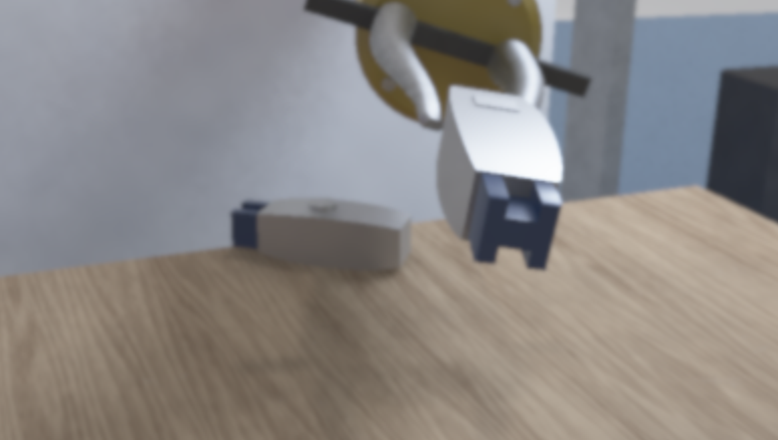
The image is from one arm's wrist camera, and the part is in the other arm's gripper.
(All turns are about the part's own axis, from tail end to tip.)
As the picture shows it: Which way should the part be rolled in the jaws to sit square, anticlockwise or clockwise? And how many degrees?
clockwise, 8 deg
